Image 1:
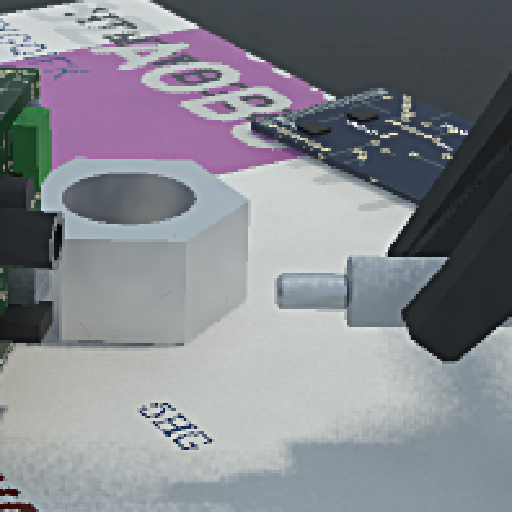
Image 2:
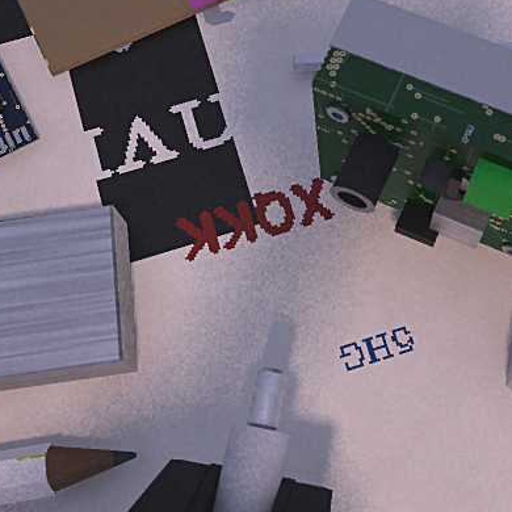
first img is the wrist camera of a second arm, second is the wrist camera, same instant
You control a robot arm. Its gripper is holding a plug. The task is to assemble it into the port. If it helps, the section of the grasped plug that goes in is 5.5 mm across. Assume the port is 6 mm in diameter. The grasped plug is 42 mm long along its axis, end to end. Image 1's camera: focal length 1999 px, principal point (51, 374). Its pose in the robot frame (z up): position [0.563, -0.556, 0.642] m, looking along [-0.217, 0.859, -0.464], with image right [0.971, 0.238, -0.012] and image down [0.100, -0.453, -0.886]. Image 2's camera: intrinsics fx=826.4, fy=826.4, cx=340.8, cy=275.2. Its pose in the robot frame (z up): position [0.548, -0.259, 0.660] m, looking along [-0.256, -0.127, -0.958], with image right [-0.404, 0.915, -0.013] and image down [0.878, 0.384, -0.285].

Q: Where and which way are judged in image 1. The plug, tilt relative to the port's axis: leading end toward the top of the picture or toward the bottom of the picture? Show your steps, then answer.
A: Leading end at (276, 291)
20 mm back along its center line: (408, 291)
If it were straight, that would be at (409, 303)
The difference has a component of 11.6 px toward the top of the picture
At about 6.7 px/mm, that's 11.6 / 6.7 = 1.7 mm
Its back end leans asin(1.7 / 20) = 5° that way, so its leading end points toward the bottom of the picture
=> down
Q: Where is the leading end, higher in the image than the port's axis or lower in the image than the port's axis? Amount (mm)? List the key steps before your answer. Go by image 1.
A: Leading end at (276, 291), port at (57, 241)
Gap along the axis ≈ 34.1 mm
Pushed straight in, it lands at (57, 271)
Its miss has a component of 30.1 px toward the bottom of the picture
Scale that way ≈ 6.51 px/mm
Offset = 30.1 / 6.51 = 4.6 mm
=> lower, 4.6 mm
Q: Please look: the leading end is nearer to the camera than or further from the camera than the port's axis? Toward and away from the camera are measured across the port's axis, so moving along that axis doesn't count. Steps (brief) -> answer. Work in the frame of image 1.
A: Image 1: leading end at (276, 291), port at (57, 241)
Image 2: leading end at (273, 369), port at (352, 199)
Let g be the gap along the axis, d the offset away from image 1's camera, and s the offset downward in image 1
s ≈ 4.6 mm
In image 1 it looks 33.6 mm out along the axis: 0.98 g + 0.22 d = 33.6
In image 2 it looks 0.2 mm across the axis (right is positive): 0.96 d - 0.27 s = 0.2
Solving: g = 33.9 mm, d = 1.5 mm
=> further
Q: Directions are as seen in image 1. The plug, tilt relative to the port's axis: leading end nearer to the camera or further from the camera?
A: nearer
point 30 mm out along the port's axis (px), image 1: (250, 258)
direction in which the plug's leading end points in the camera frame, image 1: [-1.00, 0.00, 0.01]
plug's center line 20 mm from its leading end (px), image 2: (250, 481)
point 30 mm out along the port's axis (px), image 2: (284, 345)
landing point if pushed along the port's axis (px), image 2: (349, 208)
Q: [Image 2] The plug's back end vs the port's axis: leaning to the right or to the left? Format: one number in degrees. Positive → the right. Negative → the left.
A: 13
